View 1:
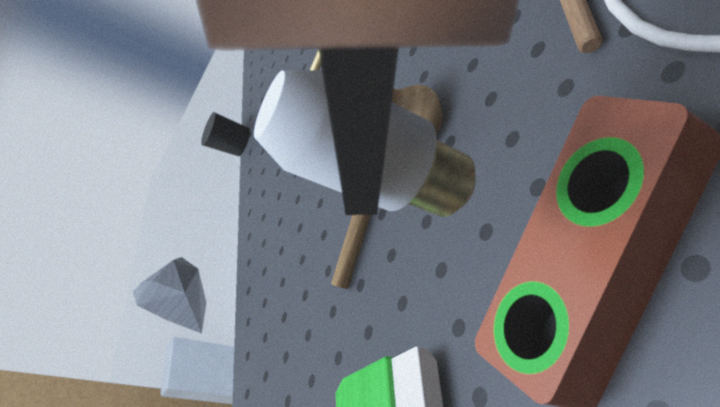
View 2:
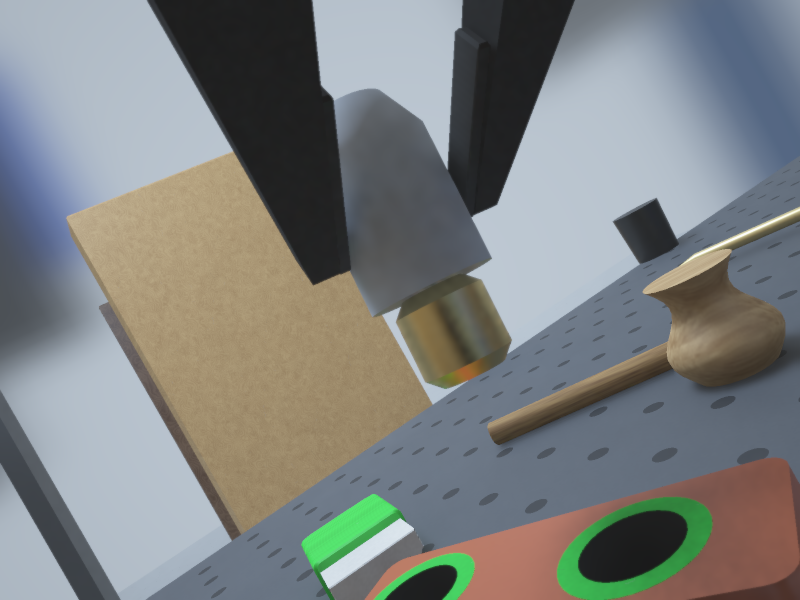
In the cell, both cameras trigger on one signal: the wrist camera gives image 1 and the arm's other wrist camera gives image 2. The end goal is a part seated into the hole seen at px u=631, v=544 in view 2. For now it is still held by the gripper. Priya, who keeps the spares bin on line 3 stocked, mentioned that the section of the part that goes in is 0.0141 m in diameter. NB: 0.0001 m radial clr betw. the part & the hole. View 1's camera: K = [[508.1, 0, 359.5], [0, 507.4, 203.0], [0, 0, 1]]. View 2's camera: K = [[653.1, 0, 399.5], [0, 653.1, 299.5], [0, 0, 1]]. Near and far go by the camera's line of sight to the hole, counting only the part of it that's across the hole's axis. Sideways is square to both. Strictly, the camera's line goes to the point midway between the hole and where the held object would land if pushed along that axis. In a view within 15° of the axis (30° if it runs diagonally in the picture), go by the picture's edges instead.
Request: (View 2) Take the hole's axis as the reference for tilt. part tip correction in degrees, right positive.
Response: 3
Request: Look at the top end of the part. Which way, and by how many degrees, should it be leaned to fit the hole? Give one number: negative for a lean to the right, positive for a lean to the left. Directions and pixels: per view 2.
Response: +3°
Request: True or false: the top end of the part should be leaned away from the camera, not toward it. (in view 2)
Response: False
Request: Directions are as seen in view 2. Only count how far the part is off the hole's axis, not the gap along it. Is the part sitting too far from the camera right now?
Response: Yes
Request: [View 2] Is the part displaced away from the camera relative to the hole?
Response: Yes
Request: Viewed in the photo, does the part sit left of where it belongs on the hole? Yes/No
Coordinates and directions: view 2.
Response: Yes
